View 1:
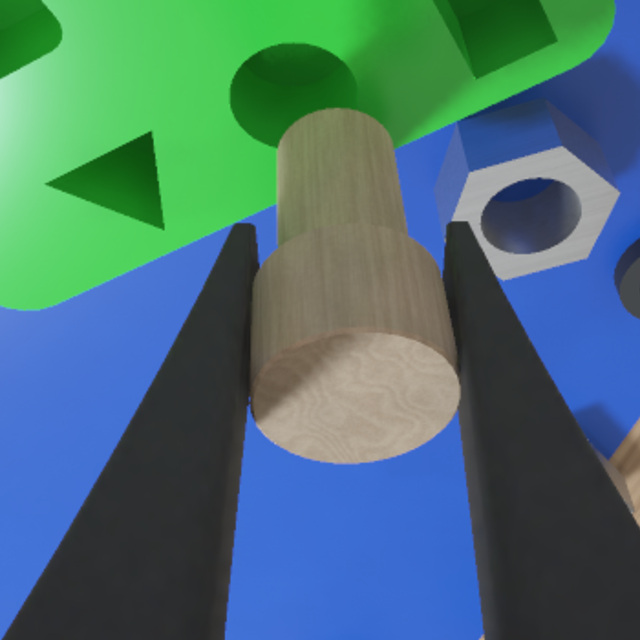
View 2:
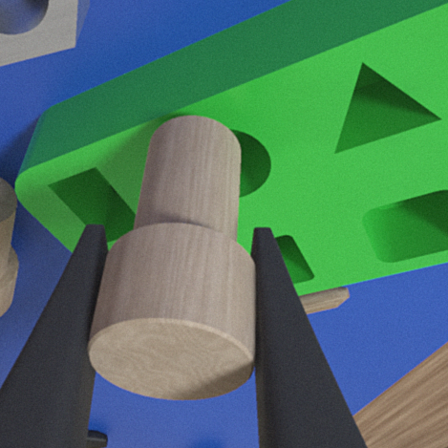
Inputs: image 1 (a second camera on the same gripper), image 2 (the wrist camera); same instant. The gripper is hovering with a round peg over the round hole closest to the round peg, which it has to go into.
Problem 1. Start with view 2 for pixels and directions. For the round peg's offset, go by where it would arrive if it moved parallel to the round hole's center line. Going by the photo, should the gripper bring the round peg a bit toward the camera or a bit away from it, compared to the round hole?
A bit away from the camera, 8.1 mm.
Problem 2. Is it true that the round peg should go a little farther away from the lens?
Yes
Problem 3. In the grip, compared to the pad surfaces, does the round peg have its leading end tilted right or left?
right
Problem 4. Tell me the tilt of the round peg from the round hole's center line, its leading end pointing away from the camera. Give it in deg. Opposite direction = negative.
-0.3
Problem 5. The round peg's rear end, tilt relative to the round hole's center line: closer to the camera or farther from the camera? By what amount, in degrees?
farther, 0.3°
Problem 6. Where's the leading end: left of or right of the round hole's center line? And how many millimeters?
left, 7.0 mm
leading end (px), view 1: [335, 156]
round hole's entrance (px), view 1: [294, 98]
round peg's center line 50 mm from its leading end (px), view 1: [356, 390]
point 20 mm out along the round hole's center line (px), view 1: [296, 172]
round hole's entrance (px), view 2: [224, 166]
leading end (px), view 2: [194, 153]
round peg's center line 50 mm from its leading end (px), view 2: [171, 355]
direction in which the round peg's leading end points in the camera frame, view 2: [0.07, -0.80, 0.59]
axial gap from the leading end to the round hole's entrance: 5.7 mm
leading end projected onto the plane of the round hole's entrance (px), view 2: [196, 136]
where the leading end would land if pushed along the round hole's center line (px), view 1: [334, 136]
